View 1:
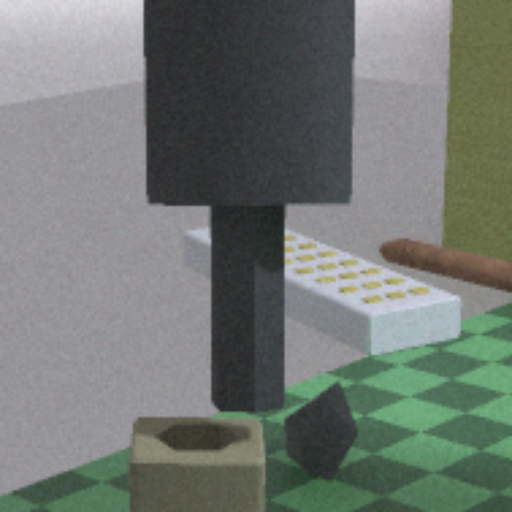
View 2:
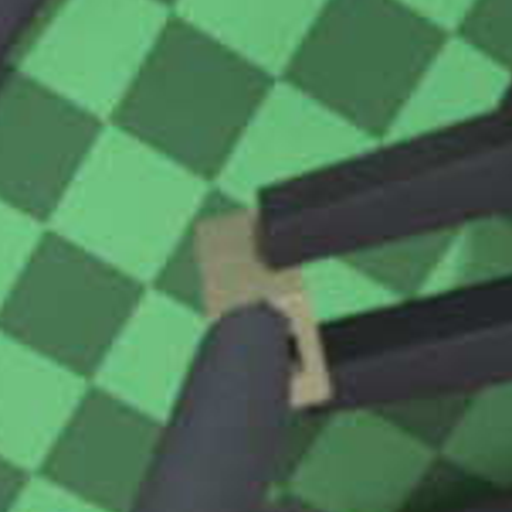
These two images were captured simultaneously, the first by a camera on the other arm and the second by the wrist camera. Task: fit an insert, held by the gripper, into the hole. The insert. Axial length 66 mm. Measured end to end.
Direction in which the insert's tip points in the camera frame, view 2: [0.16, -0.50, 0.85]
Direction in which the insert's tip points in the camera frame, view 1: [0.01, 0.96, 0.29]

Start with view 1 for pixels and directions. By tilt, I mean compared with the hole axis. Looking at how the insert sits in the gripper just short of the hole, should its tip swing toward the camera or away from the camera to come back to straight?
Its tip should swing 11° away from the camera.
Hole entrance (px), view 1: (197, 437)
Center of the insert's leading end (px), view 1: (247, 407)
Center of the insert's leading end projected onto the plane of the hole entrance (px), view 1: (246, 438)
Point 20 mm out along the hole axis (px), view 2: (283, 429)
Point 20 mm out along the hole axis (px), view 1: (199, 210)

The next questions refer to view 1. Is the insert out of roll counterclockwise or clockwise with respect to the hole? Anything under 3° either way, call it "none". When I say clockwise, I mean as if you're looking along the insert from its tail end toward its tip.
Clockwise

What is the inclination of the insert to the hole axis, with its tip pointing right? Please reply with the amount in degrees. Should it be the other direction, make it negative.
+1
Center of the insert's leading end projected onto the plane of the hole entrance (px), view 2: (259, 319)
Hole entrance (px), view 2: (269, 360)
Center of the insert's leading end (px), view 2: (261, 328)
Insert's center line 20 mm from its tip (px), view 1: (247, 171)
